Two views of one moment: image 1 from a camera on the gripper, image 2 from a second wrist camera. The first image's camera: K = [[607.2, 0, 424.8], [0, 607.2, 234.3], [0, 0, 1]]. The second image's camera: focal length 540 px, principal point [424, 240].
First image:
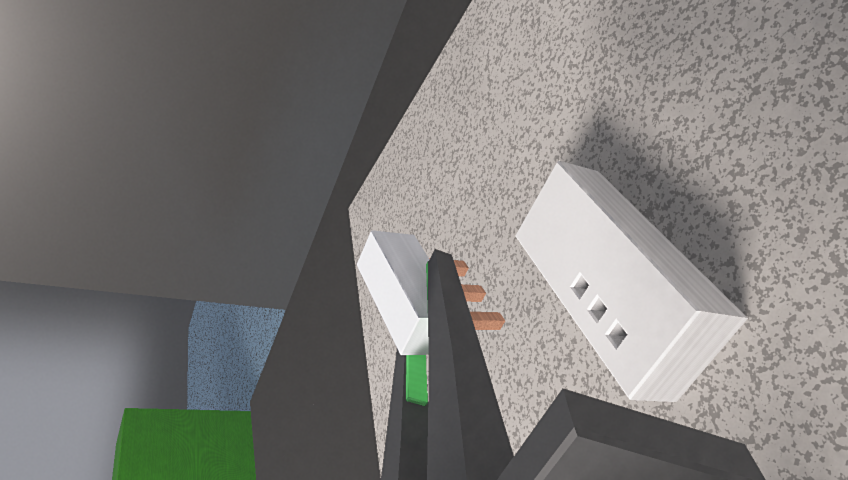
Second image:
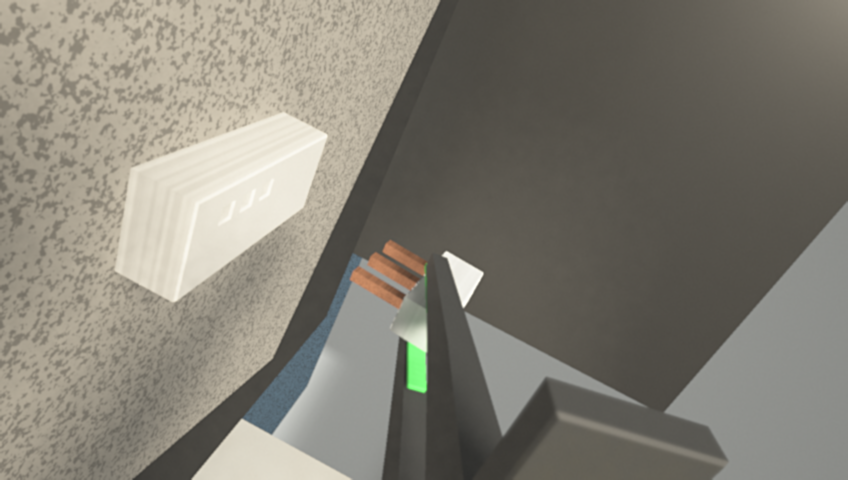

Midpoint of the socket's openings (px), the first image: [597, 308]
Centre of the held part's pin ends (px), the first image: [481, 293]
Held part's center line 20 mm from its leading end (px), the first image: [425, 290]
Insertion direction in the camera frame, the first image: [0.88, 0.16, 0.46]
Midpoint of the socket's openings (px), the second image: [247, 200]
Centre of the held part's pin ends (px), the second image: [371, 258]
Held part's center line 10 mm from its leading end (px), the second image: [397, 274]
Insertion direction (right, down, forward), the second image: [-0.89, -0.46, 0.06]
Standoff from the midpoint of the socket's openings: 4.5 cm
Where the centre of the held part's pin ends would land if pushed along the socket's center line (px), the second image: [251, 195]
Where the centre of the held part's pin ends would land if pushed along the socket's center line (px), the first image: [592, 308]

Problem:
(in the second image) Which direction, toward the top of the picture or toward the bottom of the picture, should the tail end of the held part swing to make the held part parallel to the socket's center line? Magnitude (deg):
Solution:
3° up

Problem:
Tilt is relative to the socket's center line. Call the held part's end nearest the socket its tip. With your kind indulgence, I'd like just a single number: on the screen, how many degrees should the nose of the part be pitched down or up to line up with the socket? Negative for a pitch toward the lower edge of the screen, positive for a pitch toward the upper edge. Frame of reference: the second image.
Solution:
-3°

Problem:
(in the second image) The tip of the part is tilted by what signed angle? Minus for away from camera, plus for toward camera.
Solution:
-5°

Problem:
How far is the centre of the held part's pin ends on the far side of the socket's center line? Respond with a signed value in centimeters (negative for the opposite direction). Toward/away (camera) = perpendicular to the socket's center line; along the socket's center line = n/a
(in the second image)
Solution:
0.1

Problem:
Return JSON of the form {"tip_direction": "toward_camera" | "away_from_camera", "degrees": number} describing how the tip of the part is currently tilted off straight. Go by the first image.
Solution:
{"tip_direction": "away_from_camera", "degrees": 5}

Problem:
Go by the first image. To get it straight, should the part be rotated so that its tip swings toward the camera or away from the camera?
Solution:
Toward the camera
